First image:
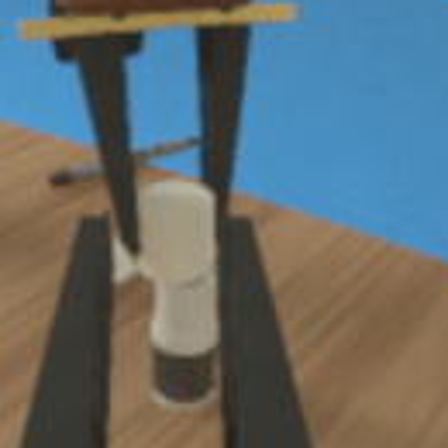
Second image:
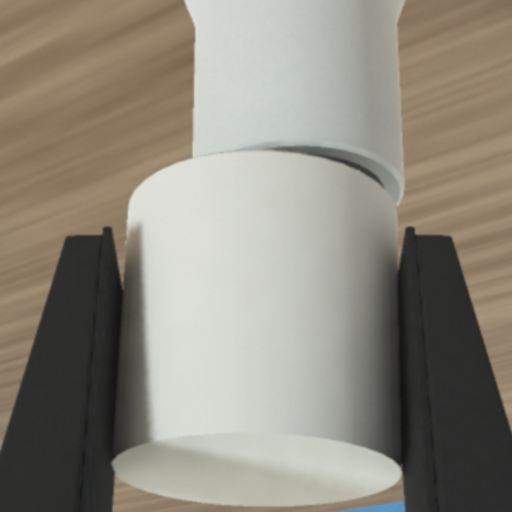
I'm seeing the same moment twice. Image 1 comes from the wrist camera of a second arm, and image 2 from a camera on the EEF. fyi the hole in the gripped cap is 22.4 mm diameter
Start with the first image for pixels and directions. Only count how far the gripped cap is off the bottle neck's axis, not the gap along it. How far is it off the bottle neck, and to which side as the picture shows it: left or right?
3.6 mm to the left
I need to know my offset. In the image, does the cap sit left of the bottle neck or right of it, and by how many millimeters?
Left of it, 3.6 mm
